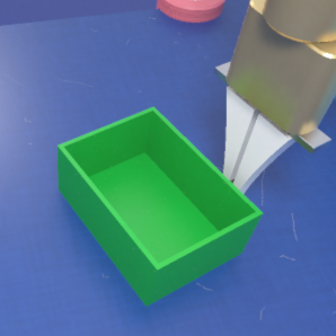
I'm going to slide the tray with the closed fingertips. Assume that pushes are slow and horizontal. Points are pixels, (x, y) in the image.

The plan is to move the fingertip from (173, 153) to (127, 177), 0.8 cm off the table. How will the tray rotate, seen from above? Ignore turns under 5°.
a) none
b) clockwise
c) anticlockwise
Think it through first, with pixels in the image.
In the image, it goes mostly left.
The center of mass is at (149, 205). Projected to the push's height, it's at (147, 214).
The push's line passes above the center of mass.
Pushing left, above the center of mass, turns it counterclockwise.
Answer: c
